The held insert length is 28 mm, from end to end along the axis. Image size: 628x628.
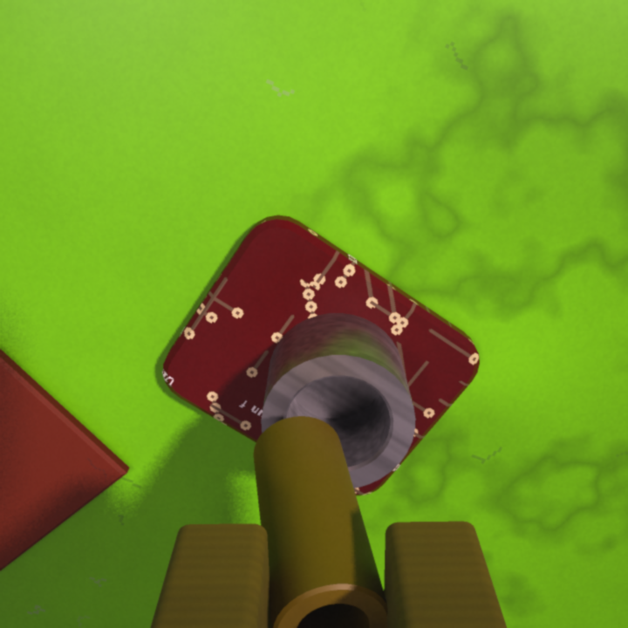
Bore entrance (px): (338, 425)
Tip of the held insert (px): (297, 452)
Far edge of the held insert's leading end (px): (297, 486)
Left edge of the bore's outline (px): (286, 425)
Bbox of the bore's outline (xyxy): [286, 378, 390, 469]
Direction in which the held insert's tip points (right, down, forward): [-0.14, -0.45, 0.88]
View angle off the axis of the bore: 30 deg
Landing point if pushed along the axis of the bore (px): (298, 436)
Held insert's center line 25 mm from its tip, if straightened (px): (290, 590)

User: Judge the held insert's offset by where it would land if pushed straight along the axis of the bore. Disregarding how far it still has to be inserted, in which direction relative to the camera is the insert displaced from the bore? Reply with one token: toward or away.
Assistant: away

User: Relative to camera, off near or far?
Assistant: Far

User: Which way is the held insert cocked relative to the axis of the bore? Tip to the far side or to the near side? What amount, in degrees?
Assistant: Near side, 6 deg

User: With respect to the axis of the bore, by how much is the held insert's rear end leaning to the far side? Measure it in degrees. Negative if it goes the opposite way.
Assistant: +6

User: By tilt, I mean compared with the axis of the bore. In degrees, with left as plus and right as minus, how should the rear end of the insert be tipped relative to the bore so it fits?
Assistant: +9°

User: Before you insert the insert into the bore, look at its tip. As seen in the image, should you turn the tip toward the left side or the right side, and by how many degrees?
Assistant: The right side, 9 degrees
